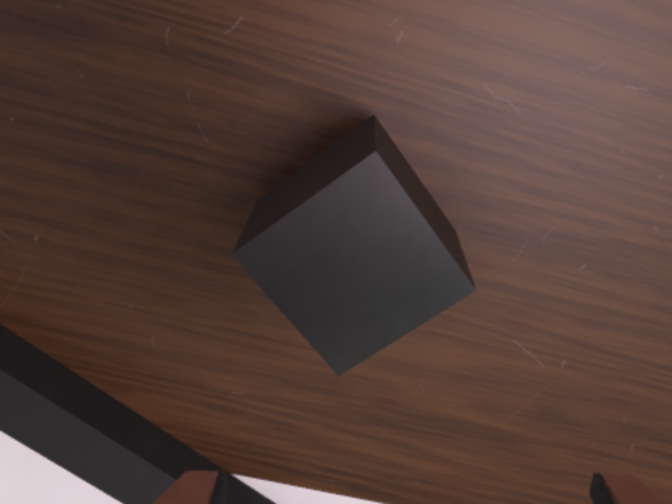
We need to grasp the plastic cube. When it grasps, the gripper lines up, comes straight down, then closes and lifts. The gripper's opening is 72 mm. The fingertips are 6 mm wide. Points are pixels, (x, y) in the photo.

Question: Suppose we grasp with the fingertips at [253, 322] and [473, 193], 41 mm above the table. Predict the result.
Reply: It's held firmly, and lifts cleanly.
